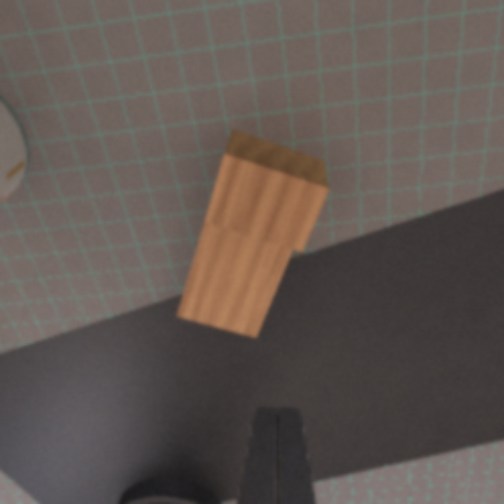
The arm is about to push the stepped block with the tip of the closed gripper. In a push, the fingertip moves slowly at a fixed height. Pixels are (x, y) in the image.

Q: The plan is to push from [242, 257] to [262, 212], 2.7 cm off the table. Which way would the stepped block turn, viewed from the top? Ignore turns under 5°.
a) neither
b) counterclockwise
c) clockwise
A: a
